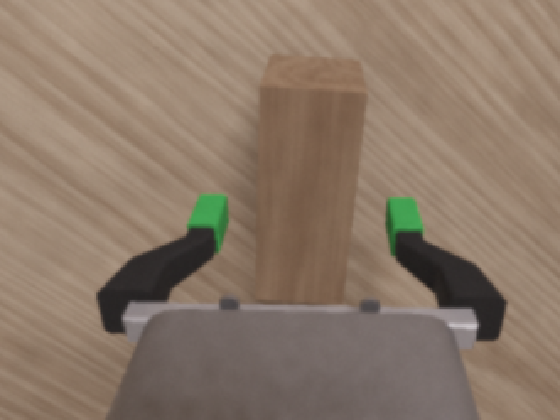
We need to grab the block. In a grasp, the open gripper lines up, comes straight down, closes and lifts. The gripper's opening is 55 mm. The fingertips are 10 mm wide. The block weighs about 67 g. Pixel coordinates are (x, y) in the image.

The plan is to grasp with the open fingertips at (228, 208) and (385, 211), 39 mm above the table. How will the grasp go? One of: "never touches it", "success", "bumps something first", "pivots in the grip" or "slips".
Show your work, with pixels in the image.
Way in: clear.
Between the pads: nothing. They close 3 mm short of it.
Answer: never touches it
